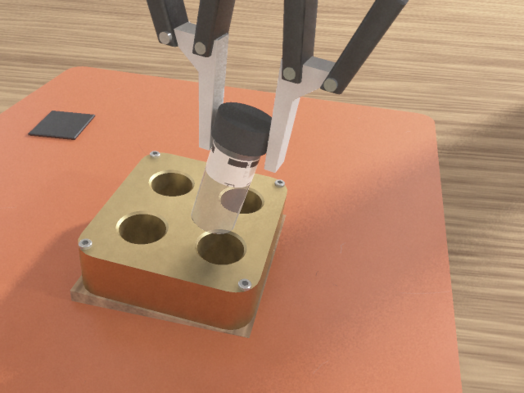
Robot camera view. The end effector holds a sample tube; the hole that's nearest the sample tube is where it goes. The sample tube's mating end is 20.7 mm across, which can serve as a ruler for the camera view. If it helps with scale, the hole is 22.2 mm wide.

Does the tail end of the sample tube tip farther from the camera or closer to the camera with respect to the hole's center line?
Farther
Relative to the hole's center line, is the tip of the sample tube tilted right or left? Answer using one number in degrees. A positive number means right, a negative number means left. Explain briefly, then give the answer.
Tip at [212, 220]
50 mm back along its center line: [245, 125]
If it were straight, that would be at [220, 124]
The difference has a component of 24.4 px right
At about 2.5 px/mm, that's 24.4 / 2.5 = 9.8 mm
Its tail end leans asin(9.8 / 50) = 11° that way, so its tip points left
Answer: -11
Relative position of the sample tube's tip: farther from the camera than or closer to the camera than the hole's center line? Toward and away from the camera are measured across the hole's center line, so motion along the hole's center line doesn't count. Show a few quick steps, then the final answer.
Tip at [212, 220], hole at [220, 246]
Gap along the axis ≈ 13.4 mm
Pushed straight in, it lands at [210, 242]
Its miss has a component of 3.2 px farther from the camera
Scale that way ≈ 1.44 px/mm
Offset = 3.2 / 1.44 = 2.2 mm
Answer: Farther
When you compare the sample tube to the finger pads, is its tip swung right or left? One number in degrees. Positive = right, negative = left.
-9
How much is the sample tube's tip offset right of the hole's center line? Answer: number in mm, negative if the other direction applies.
-5.0
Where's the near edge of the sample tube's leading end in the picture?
[211, 233]
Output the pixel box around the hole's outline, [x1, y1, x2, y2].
[197, 230, 244, 263]
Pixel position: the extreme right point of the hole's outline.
[244, 248]
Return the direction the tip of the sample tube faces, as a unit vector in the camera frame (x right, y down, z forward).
[-0.32, 0.80, 0.52]
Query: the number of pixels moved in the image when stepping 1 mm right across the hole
2.1
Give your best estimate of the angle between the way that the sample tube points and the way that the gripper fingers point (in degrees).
12 degrees
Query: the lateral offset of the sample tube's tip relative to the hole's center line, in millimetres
5.4 mm
